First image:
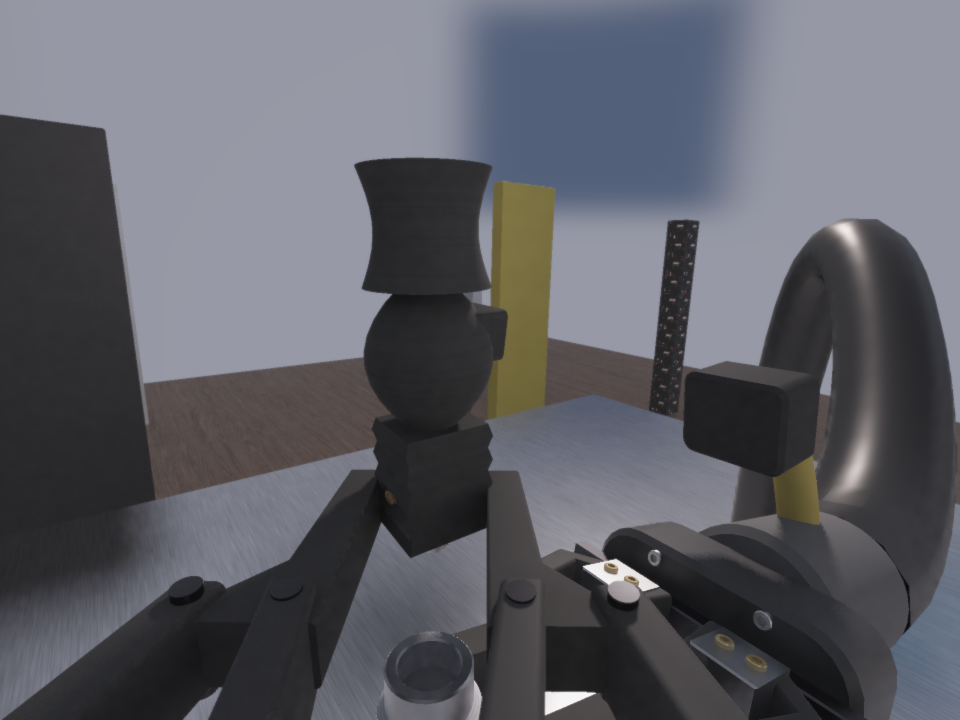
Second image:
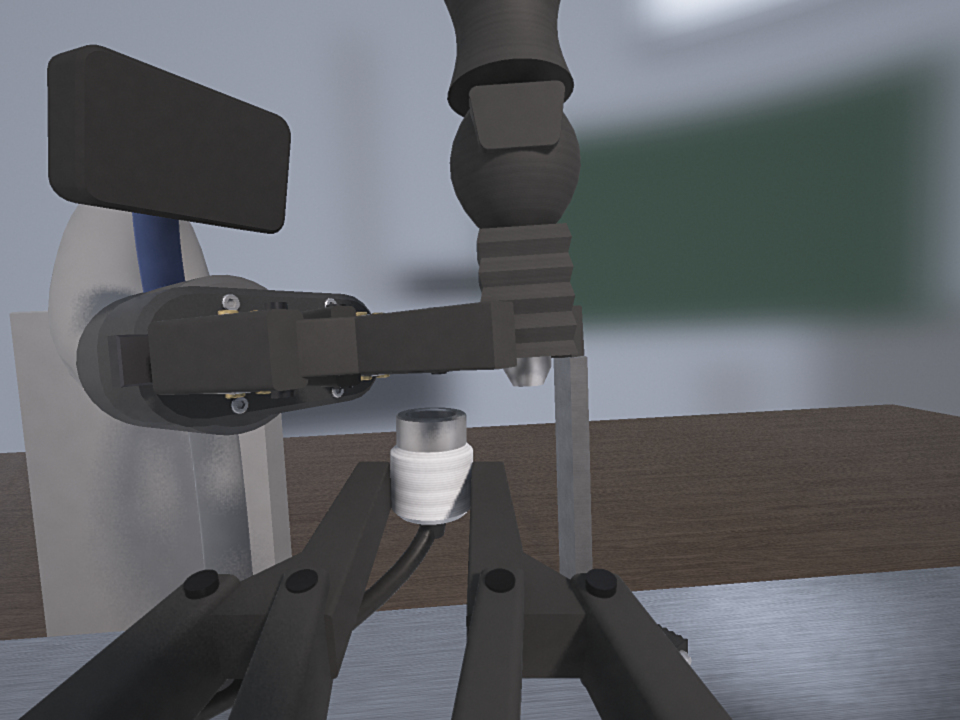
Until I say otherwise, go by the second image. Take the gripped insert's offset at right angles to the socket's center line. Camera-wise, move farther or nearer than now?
Farther

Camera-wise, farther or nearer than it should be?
Nearer

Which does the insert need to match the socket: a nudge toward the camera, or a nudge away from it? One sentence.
It needs a nudge away from the camera.

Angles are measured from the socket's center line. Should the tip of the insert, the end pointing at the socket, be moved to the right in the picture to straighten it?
No

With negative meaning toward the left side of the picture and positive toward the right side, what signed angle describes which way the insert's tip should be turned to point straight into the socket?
-4°

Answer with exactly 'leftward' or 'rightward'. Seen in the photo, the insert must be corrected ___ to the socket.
leftward

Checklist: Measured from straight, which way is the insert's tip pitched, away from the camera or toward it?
The tip is pitched 3° toward the camera.

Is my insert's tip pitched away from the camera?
No.

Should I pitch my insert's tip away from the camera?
Yes.
